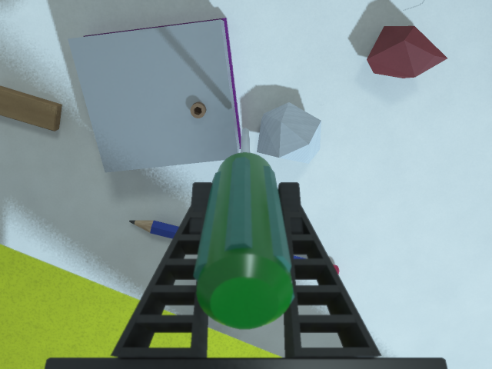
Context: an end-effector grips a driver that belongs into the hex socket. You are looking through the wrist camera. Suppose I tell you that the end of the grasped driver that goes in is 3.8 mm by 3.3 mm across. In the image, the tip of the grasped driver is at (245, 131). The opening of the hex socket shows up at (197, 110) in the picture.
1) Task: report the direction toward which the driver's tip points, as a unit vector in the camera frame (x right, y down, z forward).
[0.00, -0.43, 0.90]

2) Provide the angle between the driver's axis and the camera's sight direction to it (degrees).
17

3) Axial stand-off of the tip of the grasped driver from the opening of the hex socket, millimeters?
Hard to tell when looking along the axis: probably 1 to 20 mm. A side view would help.

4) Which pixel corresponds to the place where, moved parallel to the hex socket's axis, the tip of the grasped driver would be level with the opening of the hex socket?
(245, 127)

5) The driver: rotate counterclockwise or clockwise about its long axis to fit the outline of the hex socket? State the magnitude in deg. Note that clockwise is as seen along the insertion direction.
Hard to tell from this view: somewhere between 7° clockwise and 23° counterclockwise. A closer look or another angle would help.

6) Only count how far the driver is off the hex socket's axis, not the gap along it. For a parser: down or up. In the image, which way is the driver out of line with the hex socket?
down

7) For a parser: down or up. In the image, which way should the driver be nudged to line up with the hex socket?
up

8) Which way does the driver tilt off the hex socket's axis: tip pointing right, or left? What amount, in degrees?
1° left

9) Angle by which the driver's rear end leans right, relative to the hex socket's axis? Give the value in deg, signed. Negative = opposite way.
1

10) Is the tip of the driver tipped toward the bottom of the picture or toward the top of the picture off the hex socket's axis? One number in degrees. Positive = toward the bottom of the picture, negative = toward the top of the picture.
-3
